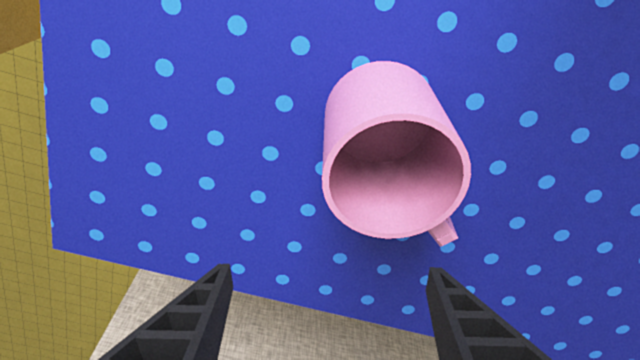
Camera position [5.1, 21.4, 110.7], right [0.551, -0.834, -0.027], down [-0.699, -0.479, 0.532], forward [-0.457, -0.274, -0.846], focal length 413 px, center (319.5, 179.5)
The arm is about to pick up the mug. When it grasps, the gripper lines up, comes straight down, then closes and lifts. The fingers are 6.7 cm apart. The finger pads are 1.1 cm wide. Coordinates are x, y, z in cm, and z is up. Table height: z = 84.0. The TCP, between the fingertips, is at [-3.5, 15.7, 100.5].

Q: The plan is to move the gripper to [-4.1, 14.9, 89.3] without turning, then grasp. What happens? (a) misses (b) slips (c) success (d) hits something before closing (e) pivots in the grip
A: c

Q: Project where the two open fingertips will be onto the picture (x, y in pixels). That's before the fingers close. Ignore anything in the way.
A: [278, 148] and [393, 149]

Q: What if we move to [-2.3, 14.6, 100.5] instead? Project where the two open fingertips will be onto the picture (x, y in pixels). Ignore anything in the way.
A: [275, 267] and [475, 270]

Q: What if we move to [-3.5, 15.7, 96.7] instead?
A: [250, 210] and [409, 212]

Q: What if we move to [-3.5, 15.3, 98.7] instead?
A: [251, 245] and [427, 248]

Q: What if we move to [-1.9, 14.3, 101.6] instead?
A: [288, 290] and [503, 294]
